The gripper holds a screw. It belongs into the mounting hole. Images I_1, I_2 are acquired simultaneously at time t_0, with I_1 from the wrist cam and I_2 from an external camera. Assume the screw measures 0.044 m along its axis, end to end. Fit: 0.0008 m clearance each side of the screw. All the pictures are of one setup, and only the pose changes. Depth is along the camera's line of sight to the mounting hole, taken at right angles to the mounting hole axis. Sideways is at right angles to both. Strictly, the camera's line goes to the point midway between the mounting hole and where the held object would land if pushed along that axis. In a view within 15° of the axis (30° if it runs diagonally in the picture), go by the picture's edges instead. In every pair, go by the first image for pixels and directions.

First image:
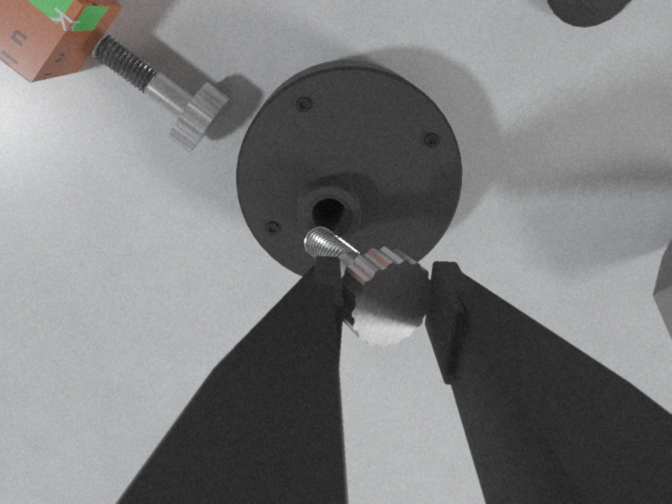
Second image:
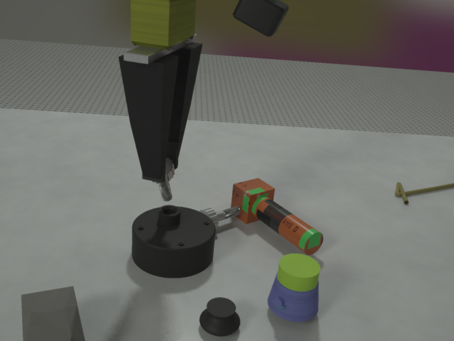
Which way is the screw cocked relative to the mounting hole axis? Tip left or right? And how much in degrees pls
26 deg left
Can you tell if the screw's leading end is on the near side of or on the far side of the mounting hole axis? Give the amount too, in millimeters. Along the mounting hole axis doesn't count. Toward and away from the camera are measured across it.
4.1 mm to the far side
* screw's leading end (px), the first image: [317, 240]

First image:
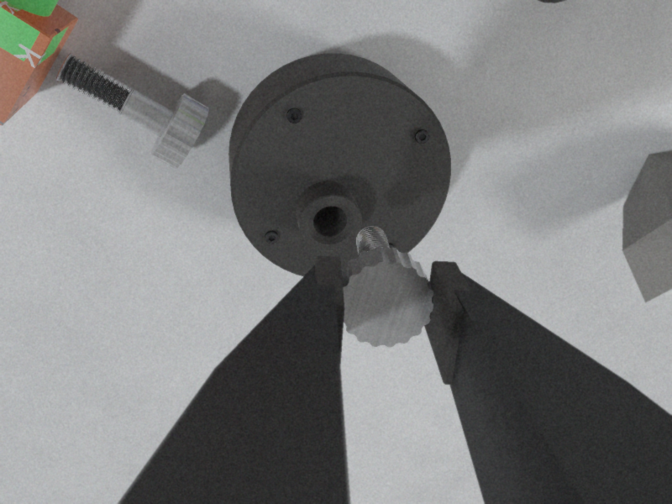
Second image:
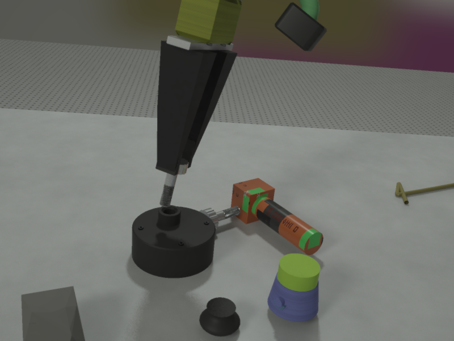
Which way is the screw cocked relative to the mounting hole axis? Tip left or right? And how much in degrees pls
6 deg right
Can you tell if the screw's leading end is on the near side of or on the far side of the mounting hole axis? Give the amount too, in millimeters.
4.9 mm to the far side
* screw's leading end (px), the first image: [371, 239]

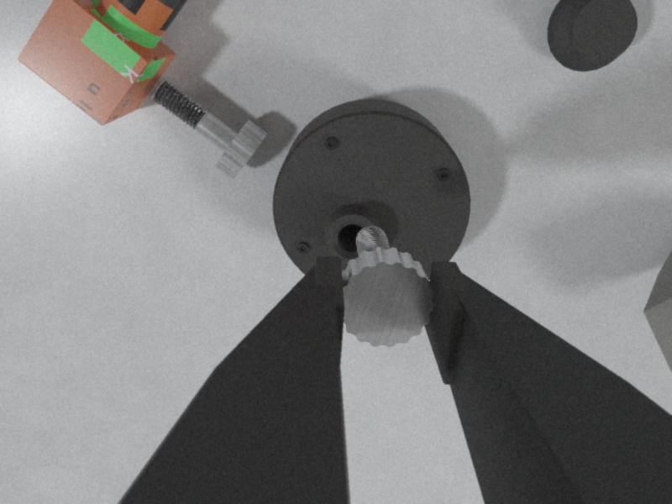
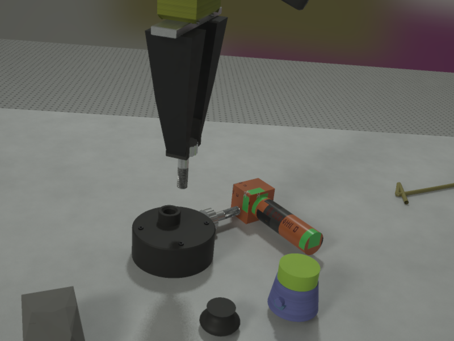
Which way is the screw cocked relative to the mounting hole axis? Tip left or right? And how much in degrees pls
3 deg left
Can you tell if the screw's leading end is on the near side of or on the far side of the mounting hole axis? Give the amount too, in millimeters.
12.4 mm to the near side
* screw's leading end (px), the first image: [371, 239]
